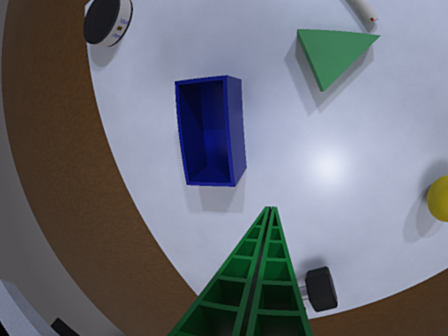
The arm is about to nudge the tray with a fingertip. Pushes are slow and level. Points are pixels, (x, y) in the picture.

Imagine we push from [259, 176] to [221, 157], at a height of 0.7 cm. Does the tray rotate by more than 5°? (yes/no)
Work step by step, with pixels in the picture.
In the picture, it goes mostly left.
The center of mass is at [214, 128]. Projected to the push's height, it's at [219, 126].
The push's line passes below the center of mass.
Pushing left, below the center of mass, turns it clockwise.
Answer: yes
